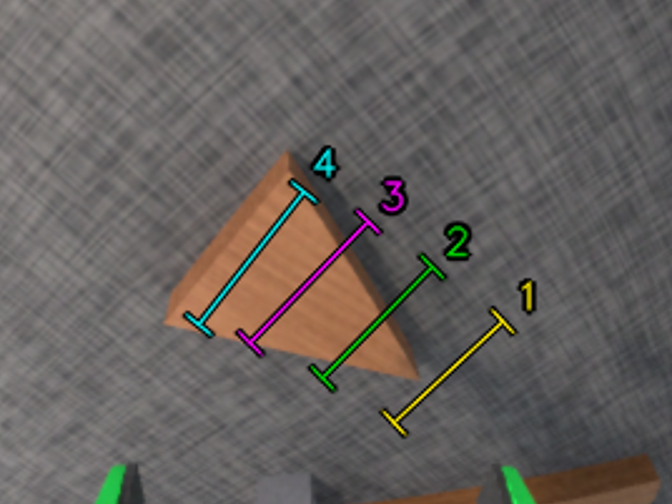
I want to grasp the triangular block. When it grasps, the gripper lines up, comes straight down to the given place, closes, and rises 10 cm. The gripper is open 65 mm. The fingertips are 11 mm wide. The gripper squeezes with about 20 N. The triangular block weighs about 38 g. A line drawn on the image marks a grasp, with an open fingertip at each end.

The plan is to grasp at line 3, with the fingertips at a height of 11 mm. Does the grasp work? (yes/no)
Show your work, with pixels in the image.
Open fingertips: (249, 342) and (368, 221)
Way in: clear.
The fingers overlap it by 9 mm from their tips.
Width at the pads: 49 mm
Once gripped, the pads press on it about 20° from head-on.
Weight: about 38 g
Center of mass: (295, 284), 3 mm horizontally from the middle of where it's gripped
The pads can hold that.
Answer: yes
